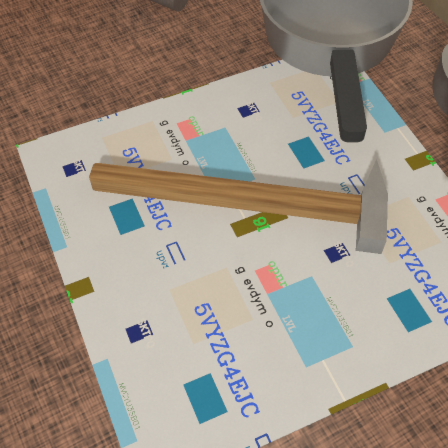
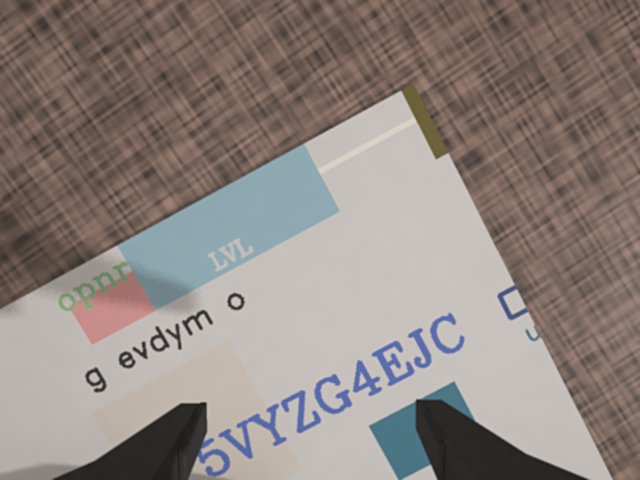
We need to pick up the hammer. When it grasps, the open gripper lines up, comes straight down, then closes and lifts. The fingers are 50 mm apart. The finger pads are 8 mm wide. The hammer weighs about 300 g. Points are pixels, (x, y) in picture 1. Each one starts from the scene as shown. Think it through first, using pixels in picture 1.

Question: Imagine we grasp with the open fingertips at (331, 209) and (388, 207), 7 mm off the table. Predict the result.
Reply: Way in: a finger hits the hammer at (333, 206).
Answer: A finger hits the hammer on the way in.

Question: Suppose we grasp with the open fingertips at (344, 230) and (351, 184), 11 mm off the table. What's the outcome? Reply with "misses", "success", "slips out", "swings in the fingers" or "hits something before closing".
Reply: Way in: clear.
The fingers overlap it by 5 mm from their tips.
Width at the pads: 19 mm
Once gripped, the pads press on it head-on.
Weight: about 300 g
Center of mass: (348, 209), 2 mm horizontally from the middle of where it's gripped
The pads can hold that.
Answer: success

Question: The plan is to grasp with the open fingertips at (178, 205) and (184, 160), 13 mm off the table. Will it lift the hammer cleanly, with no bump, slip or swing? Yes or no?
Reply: Way in: clear.
The fingers overlap it by 4 mm from their tips.
Width at the pads: 19 mm
Once gripped, the pads press on it about 5° from head-on.
Weight: about 300 g
Center of mass: (348, 209), 149 mm horizontally from the middle of where it's gripped
That's more twist than the pads can resist.
Answer: No

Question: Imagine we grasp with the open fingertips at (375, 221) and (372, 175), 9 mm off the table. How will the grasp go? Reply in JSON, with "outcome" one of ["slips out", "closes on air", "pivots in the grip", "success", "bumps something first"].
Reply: Way in: a finger hits the hammer at (378, 165).
Answer: {"outcome": "bumps something first"}

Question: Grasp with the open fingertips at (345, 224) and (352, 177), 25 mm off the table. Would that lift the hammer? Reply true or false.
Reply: Way in: clear.
Between the pads: nothing. They close 8 mm short of it.
Answer: false

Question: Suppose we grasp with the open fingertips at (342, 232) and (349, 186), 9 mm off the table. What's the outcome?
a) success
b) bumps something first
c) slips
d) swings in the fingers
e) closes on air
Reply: Way in: clear.
The fingers overlap it by 7 mm from their tips.
Width at the pads: 19 mm
Once gripped, the pads press on it head-on.
Weight: about 300 g
Center of mass: (348, 209), 3 mm horizontally from the middle of where it's gripped
The pads can hold that.
Answer: a
